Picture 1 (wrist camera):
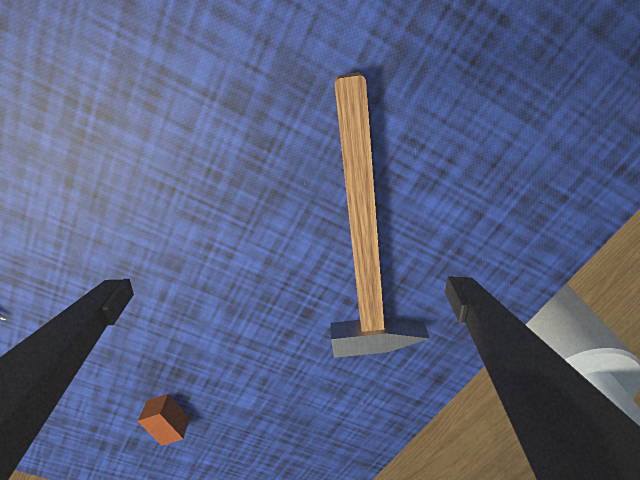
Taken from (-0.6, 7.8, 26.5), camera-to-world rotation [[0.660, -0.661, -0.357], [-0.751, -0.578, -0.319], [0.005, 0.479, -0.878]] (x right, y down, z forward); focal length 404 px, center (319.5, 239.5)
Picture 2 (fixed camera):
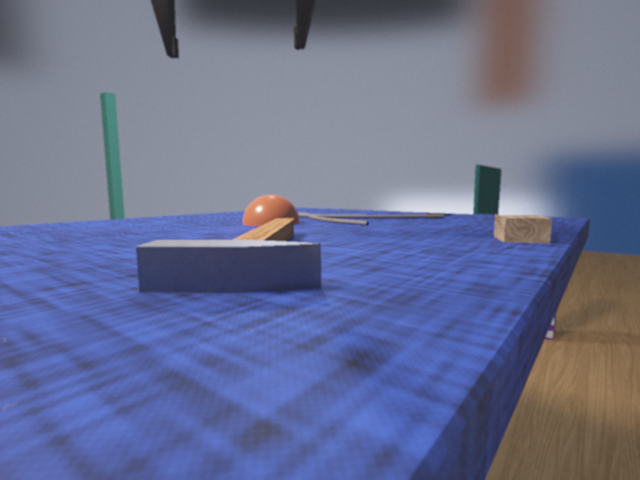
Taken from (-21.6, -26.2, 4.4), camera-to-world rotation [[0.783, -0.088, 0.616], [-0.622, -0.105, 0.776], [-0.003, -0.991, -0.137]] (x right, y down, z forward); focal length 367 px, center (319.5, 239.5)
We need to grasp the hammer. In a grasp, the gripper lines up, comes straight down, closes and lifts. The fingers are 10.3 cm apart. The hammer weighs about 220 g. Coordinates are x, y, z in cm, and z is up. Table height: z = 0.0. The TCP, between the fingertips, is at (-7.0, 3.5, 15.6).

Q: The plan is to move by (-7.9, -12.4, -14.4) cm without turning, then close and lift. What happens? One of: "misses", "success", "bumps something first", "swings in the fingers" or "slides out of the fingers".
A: success
